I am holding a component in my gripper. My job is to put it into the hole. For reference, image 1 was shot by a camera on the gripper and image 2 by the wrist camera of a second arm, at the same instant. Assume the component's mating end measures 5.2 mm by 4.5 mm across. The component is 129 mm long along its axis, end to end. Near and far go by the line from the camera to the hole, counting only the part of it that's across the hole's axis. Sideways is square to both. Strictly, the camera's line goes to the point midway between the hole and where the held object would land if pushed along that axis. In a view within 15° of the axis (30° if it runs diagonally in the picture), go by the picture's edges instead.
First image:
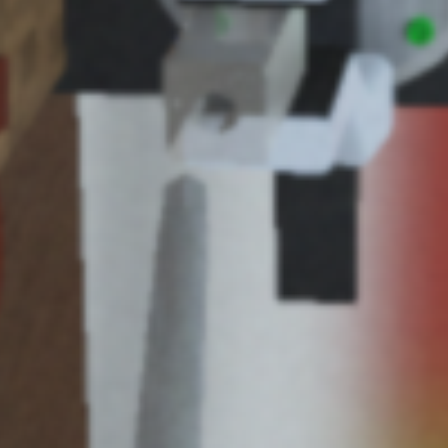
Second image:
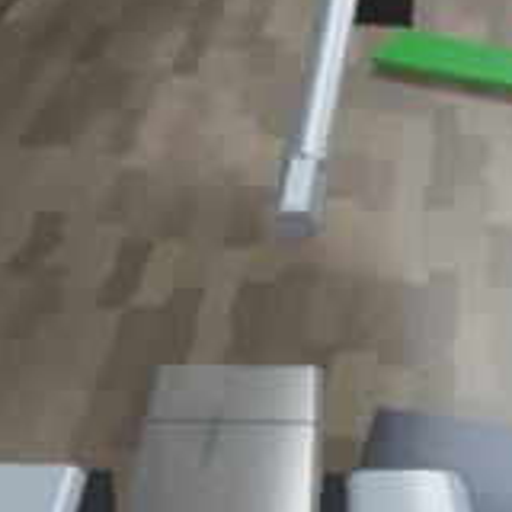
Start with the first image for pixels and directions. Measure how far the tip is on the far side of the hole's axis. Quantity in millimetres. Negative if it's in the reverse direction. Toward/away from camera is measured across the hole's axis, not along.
-4.2
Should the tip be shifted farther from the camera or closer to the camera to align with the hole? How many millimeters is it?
4.2 mm farther
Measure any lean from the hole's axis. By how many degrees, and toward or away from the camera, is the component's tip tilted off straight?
9 degrees, away from the camera.
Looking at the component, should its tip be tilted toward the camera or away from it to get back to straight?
toward
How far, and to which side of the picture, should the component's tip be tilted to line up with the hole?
7° to the right
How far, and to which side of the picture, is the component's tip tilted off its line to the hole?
7° to the left
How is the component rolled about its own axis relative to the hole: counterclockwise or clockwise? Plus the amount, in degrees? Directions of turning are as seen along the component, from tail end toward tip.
0°
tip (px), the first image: [186, 194]
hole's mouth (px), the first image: [215, 113]
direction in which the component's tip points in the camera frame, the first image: [-0.04, -0.41, 0.91]
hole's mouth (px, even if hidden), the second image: [241, 429]
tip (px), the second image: [293, 228]
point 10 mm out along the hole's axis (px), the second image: [249, 360]
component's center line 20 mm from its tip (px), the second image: [314, 123]
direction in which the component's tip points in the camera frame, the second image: [-0.08, 0.58, -0.81]
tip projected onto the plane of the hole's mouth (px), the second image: [281, 402]
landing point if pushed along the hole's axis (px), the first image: [236, 89]
